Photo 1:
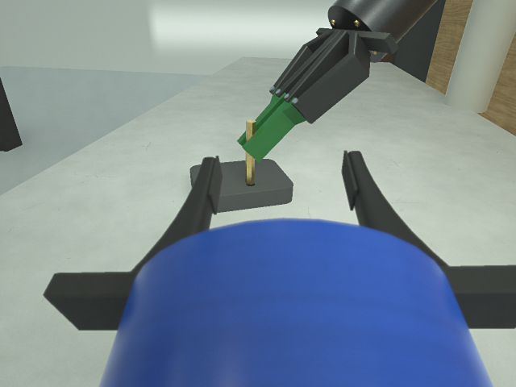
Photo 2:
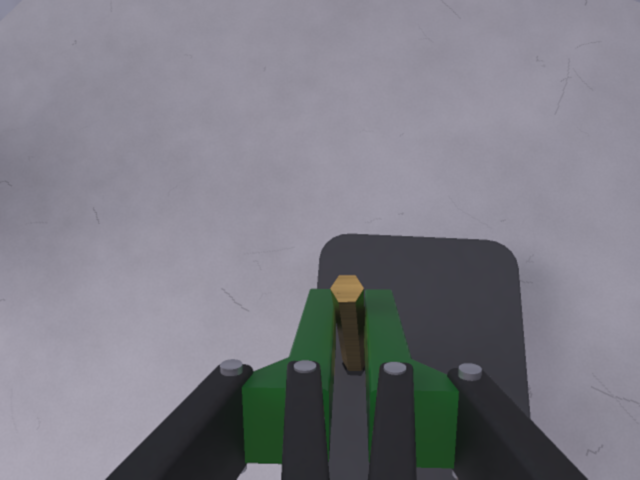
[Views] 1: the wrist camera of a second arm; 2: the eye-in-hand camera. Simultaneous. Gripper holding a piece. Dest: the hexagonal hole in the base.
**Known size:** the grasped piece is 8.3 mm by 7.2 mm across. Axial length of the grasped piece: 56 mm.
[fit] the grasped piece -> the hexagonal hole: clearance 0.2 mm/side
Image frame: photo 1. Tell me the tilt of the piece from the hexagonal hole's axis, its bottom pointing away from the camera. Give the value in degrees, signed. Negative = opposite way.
+3
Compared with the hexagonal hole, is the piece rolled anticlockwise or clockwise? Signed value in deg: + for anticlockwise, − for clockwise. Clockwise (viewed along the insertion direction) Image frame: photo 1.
+2
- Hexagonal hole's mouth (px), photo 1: x=250, y=184
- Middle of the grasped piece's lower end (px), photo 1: x=249, y=182
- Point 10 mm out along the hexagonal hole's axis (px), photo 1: x=250, y=174
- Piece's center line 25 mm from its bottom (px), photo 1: x=250, y=156
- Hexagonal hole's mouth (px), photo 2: x=355, y=364
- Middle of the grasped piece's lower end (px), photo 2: x=355, y=360
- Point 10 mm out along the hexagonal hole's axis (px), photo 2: x=355, y=354
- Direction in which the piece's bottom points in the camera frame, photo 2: [0.08, 0.48, 0.88]
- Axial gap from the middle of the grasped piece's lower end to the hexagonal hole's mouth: 2.1 mm
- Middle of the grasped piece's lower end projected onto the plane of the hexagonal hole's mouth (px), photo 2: x=355, y=362
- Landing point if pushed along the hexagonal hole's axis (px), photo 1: x=249, y=184
